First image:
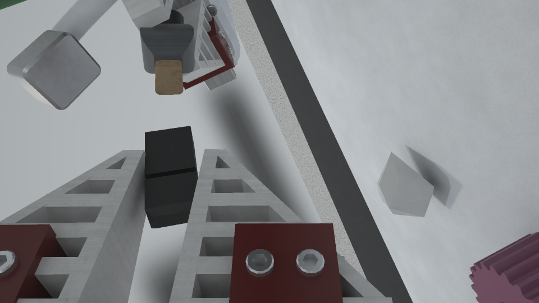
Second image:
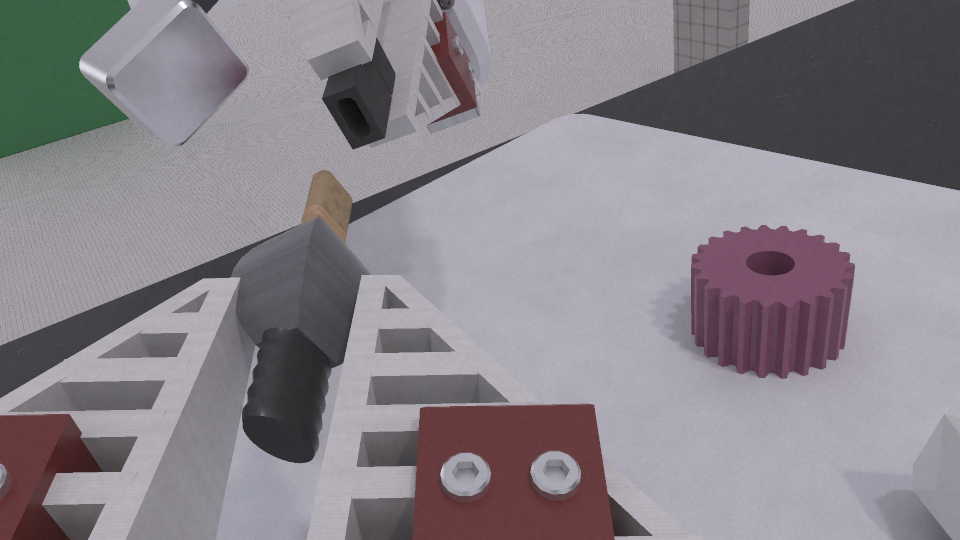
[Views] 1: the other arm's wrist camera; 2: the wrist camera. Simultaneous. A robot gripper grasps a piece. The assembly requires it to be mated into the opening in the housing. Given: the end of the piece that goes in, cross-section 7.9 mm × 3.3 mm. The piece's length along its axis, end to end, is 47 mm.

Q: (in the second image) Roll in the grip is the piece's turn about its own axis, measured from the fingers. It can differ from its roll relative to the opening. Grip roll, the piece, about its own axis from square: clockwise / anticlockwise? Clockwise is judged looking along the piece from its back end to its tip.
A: Anticlockwise

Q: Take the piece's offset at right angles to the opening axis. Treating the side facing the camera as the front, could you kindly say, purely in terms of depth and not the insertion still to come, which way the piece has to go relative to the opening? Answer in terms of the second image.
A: Toward the front

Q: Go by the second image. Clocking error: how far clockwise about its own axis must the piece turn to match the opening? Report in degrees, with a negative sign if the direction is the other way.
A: 7

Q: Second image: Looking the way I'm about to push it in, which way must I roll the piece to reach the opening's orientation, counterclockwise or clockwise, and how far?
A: Clockwise, 7°.

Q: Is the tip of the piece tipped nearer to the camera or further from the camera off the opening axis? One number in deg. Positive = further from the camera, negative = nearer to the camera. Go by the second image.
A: -1
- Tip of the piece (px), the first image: (169, 90)
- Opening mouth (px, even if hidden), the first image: (170, 138)
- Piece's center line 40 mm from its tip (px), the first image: (168, 25)
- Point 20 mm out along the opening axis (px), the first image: (167, 93)
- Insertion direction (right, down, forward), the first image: [0.21, 0.68, -0.71]
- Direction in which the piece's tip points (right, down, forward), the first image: [0.18, 0.68, -0.71]
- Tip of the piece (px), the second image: (333, 188)
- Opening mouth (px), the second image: (354, 118)
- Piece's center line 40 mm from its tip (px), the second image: (290, 389)
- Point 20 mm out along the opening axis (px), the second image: (338, 184)
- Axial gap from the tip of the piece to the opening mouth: 19.4 mm
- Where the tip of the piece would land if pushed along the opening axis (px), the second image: (348, 124)
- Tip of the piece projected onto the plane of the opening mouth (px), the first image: (172, 134)

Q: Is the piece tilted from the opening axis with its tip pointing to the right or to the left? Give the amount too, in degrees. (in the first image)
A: Left, 2 deg
